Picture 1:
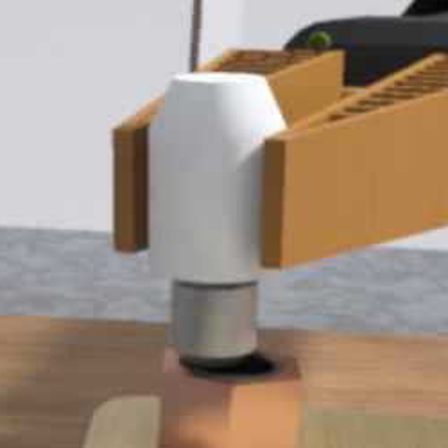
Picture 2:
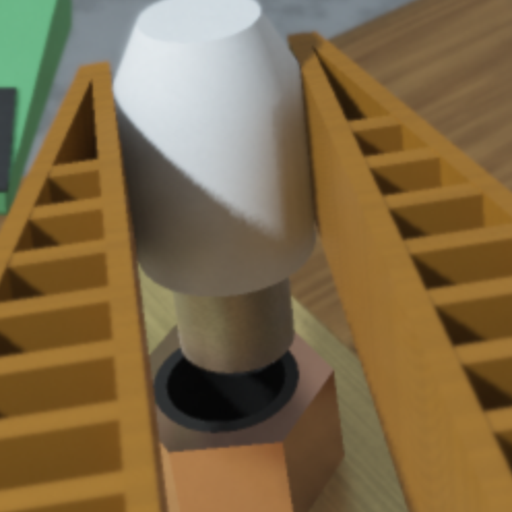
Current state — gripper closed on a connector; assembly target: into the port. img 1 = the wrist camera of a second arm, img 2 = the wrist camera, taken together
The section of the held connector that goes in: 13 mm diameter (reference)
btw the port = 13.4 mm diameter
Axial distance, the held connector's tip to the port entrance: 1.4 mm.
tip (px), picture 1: [213, 357]
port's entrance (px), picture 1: [231, 363]
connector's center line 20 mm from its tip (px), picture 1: [215, 226]
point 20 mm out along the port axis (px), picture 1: [242, 234]
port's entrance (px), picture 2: [225, 379]
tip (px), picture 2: [239, 350]
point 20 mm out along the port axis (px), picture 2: [201, 232]
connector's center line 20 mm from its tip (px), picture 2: [220, 196]
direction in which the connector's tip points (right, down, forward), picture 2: [0.11, 0.92, 0.38]
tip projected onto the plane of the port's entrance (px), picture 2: [240, 360]
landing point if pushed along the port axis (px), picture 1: [212, 365]
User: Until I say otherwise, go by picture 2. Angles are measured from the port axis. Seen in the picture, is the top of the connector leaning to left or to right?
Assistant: right
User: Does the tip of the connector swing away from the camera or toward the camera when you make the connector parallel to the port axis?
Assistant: away
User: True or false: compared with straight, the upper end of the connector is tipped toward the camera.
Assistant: False
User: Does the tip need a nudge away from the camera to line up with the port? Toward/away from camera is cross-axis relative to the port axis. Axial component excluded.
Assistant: no
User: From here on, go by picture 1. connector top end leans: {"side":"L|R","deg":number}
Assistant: {"side":"L","deg":3}
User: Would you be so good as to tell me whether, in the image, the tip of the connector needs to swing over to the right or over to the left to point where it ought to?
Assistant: It needs to swing 3° over to the left.
